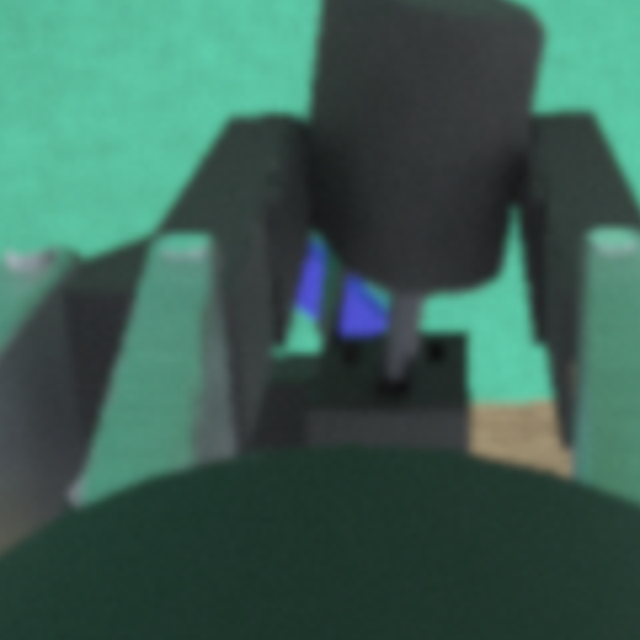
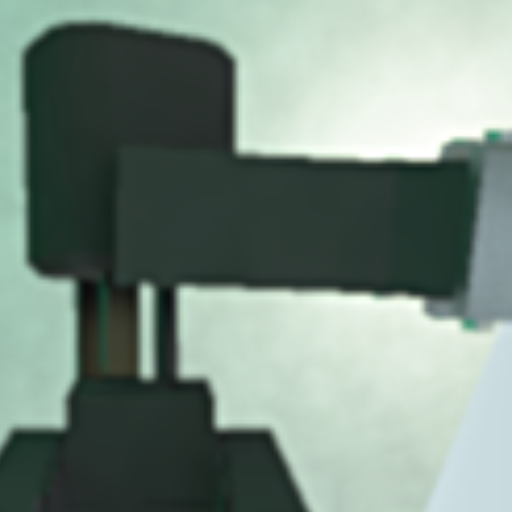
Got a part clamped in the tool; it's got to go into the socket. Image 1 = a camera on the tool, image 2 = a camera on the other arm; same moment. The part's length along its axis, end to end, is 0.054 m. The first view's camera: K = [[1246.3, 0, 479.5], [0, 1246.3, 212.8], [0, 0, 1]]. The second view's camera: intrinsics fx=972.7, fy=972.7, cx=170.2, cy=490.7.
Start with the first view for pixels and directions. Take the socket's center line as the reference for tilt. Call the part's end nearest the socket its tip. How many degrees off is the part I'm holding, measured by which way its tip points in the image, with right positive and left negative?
-9°
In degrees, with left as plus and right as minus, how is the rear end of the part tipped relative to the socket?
-9°
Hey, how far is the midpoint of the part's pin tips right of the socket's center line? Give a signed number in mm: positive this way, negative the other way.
-2
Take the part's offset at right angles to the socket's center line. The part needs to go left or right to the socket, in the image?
Right
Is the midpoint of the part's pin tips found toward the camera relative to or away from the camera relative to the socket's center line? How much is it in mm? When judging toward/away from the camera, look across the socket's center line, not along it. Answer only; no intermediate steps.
1 mm away
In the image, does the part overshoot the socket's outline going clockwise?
No.
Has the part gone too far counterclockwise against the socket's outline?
Yes
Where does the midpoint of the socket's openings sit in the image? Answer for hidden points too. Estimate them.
(392, 368)
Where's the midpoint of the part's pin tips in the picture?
(379, 354)
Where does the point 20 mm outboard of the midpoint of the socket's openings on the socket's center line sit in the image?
(388, 239)
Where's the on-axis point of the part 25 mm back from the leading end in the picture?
(403, 193)
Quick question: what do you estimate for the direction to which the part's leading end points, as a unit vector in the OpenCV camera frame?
[-0.16, 0.93, 0.34]
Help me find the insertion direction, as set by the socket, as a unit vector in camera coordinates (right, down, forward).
[0.00, 0.94, 0.35]
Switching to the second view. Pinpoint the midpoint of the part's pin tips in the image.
(135, 377)
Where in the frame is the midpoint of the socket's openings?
(140, 385)
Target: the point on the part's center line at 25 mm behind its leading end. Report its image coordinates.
(133, 227)
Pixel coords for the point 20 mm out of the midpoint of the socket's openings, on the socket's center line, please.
(139, 267)
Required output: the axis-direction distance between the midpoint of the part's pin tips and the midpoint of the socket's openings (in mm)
2
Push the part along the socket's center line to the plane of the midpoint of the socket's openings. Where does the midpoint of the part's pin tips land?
(135, 387)
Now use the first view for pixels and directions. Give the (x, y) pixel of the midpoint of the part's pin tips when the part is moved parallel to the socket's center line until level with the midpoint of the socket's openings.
(380, 365)
